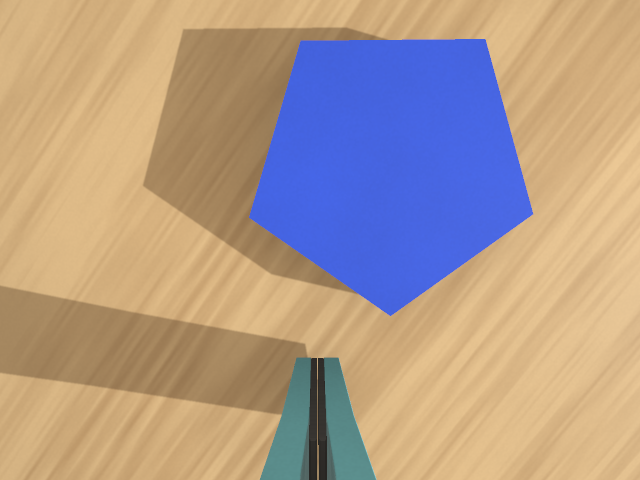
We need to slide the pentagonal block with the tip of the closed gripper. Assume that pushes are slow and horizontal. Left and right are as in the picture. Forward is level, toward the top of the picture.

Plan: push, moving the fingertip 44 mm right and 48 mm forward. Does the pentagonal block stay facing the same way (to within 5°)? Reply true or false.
false

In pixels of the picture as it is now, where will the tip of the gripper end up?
(479, 225)

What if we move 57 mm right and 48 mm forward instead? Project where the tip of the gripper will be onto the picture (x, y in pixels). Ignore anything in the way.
(525, 226)
